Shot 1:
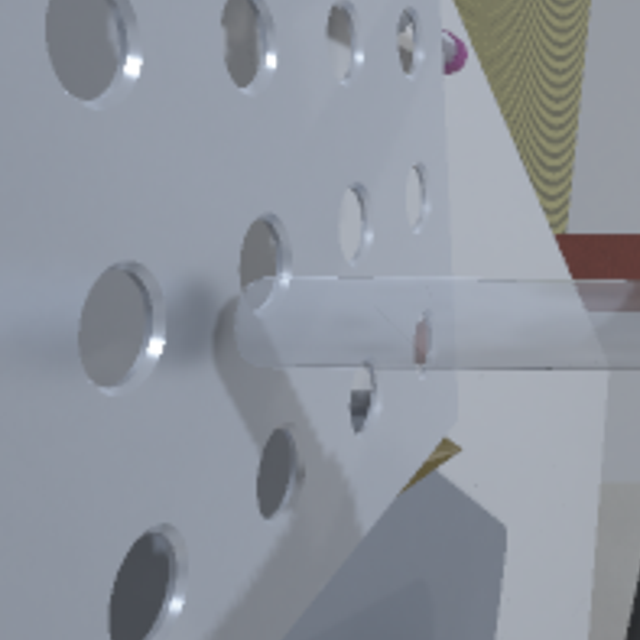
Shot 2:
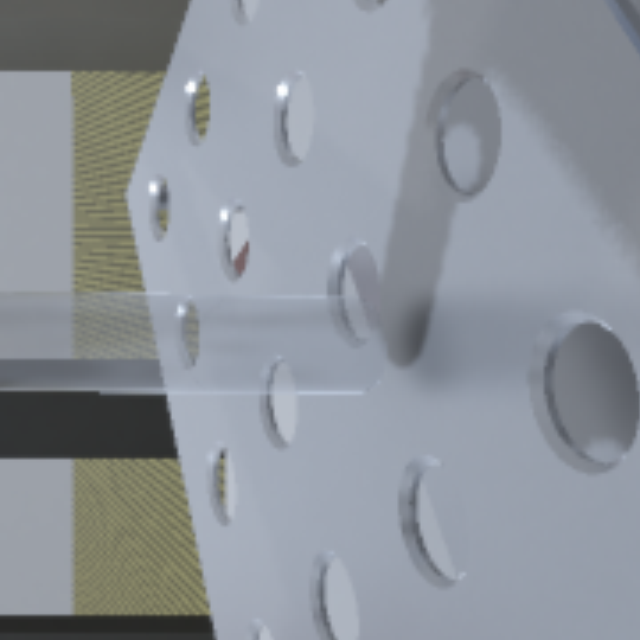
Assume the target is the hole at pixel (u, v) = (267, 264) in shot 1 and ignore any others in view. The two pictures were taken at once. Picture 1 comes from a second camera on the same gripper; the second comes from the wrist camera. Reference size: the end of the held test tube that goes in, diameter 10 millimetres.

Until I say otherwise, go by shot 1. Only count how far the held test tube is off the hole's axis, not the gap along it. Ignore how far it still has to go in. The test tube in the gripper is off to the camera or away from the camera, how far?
To the camera, 7.9 mm.
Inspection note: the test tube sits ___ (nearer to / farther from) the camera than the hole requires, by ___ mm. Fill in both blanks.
Nearer to, 7.9 mm
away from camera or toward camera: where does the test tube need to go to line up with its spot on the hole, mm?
away from camera, 7.9 mm
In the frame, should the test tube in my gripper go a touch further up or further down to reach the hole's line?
up
